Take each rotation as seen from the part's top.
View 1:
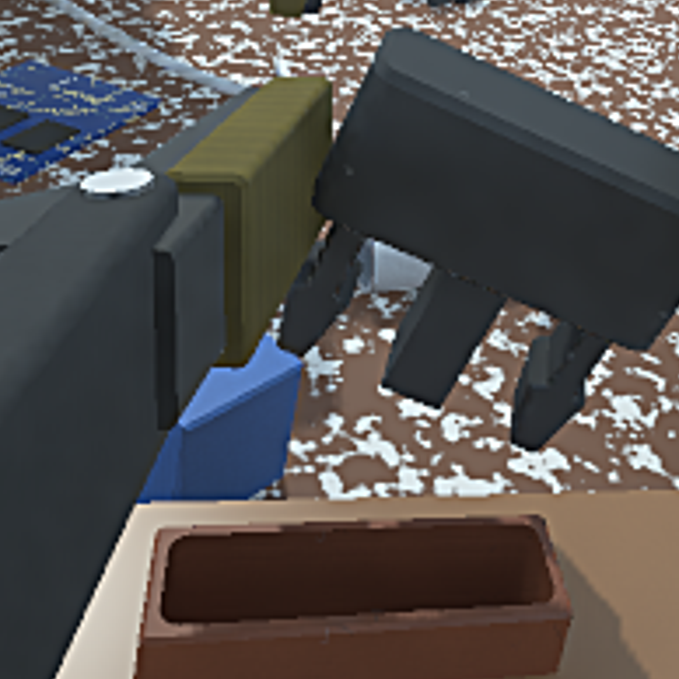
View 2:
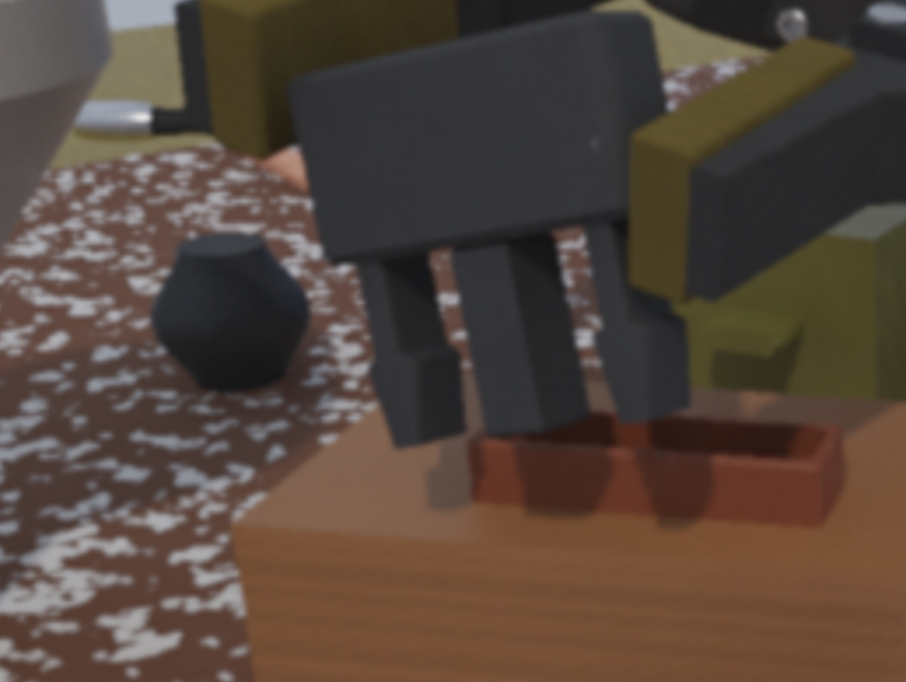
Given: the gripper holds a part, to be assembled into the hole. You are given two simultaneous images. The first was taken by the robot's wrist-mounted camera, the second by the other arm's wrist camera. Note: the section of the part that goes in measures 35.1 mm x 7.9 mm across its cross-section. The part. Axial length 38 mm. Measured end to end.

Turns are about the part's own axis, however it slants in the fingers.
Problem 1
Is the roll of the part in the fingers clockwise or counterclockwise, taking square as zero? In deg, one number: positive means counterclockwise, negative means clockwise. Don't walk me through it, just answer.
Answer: -4
